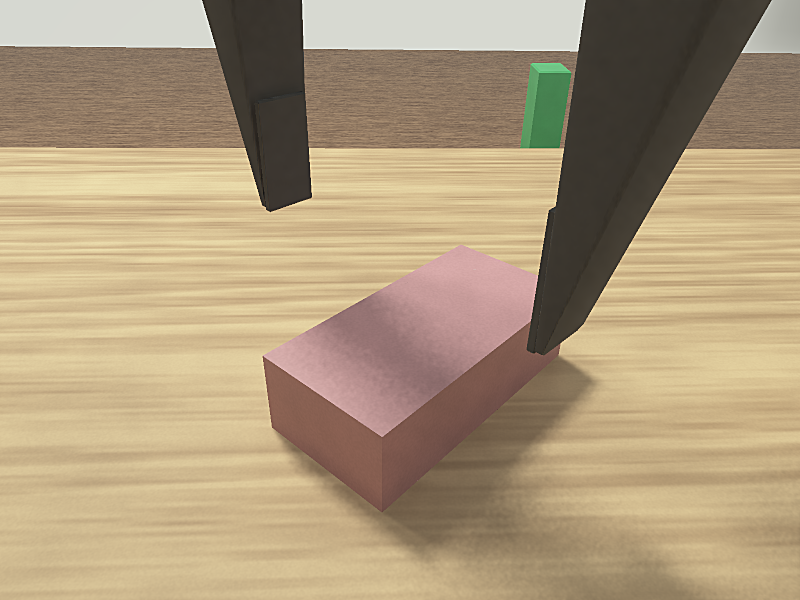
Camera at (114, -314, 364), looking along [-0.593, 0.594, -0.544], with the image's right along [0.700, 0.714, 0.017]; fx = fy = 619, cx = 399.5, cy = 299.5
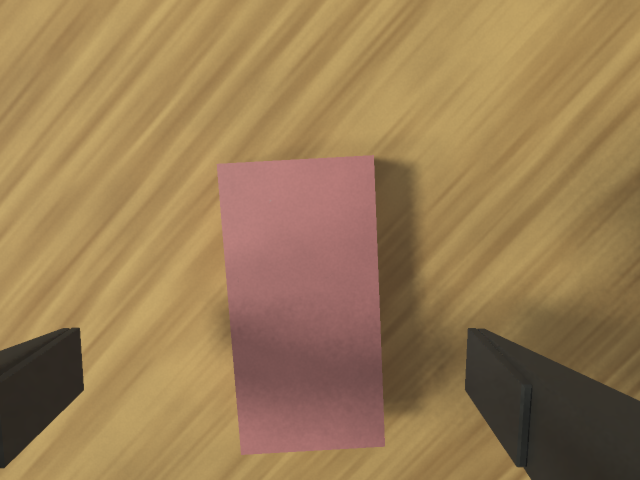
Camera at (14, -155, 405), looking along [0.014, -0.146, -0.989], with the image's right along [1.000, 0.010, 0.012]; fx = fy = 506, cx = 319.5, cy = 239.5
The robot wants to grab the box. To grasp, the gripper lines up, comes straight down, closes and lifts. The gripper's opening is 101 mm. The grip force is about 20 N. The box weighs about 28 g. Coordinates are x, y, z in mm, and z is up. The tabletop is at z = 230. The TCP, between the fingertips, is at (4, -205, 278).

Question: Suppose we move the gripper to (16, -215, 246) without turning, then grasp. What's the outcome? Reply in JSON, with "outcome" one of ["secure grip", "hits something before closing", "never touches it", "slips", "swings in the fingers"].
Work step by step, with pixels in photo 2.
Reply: Open fingertips: (165, 350) and (472, 350)
Their height above the table: 16 mm
Way in: clear.
The fingers overlap it by 11 mm from their tips.
Width at the pads: 46 mm
Once gripped, the pads press on it about 5° from head-on.
Weight: about 28 g
Center of mass: (305, 299), 16 mm horizontally from the middle of where it's gripped
The pads can hold that.
Answer: {"outcome": "secure grip"}
